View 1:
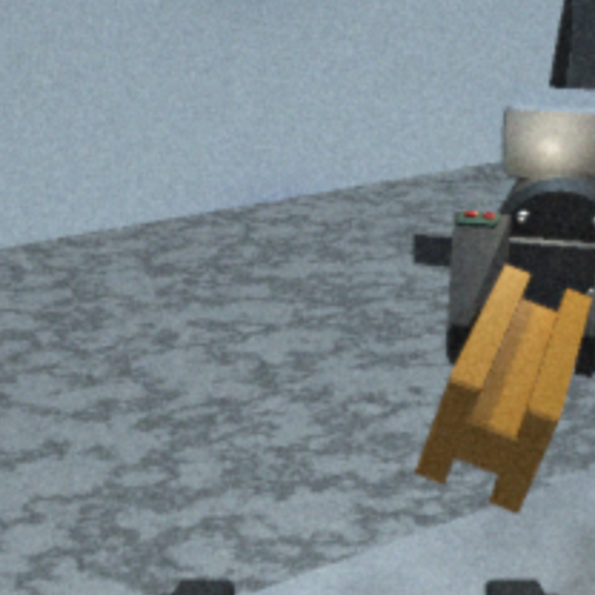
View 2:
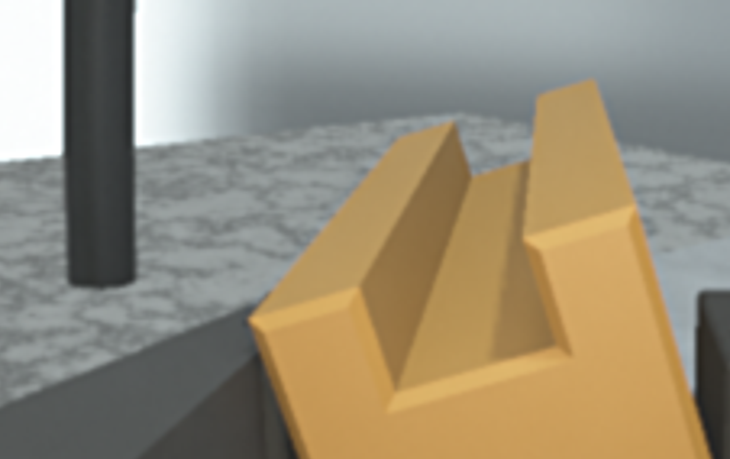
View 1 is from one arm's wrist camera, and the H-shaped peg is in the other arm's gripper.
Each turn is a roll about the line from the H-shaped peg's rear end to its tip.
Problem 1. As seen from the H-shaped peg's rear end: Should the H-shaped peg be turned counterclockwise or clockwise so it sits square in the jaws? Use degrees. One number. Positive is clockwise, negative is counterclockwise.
17
